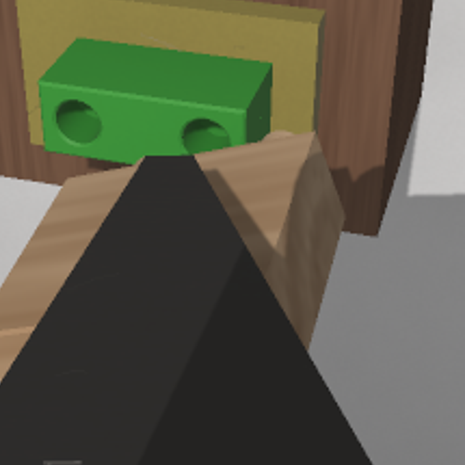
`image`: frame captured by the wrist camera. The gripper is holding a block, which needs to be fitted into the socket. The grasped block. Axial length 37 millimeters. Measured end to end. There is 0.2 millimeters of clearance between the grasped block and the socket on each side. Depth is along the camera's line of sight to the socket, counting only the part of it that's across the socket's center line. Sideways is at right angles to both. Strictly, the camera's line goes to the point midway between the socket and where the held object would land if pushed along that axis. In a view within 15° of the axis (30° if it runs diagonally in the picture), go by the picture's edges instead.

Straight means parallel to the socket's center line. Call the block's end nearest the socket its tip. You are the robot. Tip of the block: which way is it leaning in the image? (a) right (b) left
b

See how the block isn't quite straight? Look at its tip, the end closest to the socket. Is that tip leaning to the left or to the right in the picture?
Left

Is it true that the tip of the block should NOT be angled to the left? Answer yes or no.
yes

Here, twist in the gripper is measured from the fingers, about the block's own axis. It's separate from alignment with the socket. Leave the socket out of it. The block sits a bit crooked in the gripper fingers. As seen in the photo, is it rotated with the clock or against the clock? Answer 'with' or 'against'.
against

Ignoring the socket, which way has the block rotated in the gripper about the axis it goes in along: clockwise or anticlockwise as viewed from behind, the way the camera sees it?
anticlockwise

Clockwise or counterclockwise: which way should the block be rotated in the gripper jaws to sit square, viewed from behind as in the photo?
Clockwise

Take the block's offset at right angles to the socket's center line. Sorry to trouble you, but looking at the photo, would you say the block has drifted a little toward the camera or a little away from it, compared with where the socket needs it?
toward

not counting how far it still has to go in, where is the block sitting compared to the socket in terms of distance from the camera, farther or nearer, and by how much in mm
nearer, 5.8 mm

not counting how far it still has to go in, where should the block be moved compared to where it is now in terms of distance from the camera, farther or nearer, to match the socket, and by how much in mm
farther, 5.8 mm

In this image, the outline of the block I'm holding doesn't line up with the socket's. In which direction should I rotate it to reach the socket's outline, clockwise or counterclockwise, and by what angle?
Clockwise, 20°.

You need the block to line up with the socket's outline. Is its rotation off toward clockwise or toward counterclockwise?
It's off toward counterclockwise.

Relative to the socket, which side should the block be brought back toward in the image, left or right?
Left

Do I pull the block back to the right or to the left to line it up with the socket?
left
